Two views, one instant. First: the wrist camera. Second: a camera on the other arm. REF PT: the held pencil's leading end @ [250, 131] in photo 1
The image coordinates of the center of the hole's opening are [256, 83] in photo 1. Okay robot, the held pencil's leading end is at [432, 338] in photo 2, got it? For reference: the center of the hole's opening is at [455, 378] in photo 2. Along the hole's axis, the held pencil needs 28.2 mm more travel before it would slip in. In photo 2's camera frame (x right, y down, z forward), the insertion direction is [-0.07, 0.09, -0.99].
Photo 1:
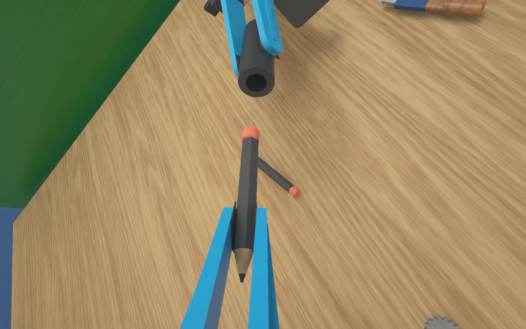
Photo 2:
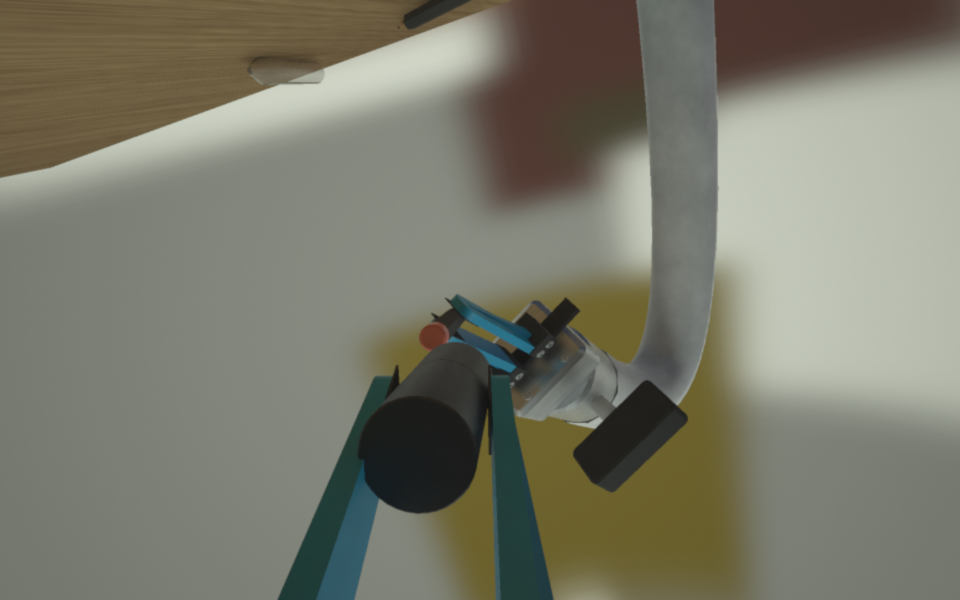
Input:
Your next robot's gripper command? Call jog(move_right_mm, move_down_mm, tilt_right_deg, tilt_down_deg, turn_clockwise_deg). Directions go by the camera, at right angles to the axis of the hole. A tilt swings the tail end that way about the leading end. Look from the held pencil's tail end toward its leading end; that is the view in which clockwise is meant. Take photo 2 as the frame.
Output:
jog(12.2, 7.7, 0, 0, 0)
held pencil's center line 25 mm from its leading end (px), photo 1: [248, 165]
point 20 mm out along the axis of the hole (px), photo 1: [255, 104]
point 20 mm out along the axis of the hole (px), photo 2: [462, 364]
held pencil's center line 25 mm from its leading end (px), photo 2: [442, 328]
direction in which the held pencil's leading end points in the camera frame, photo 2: [-0.07, 0.09, -0.99]
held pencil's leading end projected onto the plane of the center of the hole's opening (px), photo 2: [416, 353]
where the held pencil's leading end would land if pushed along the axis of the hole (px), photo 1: [252, 100]
